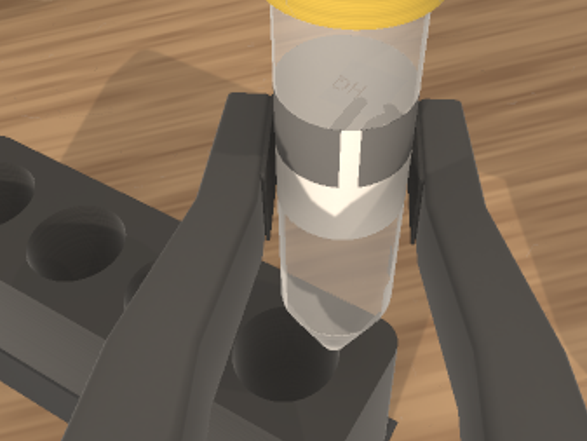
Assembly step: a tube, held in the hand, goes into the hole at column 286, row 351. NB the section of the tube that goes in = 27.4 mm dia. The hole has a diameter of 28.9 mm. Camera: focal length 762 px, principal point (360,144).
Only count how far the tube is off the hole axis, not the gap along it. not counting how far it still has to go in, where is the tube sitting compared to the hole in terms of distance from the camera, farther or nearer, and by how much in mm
farther, 2.1 mm
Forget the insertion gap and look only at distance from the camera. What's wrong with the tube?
Too far from the camera.
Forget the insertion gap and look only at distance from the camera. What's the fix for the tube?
Move it toward the camera.
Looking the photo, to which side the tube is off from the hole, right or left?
Right
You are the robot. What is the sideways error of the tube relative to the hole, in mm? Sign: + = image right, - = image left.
+13.0 mm
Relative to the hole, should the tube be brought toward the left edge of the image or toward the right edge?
It should be brought toward the left edge.
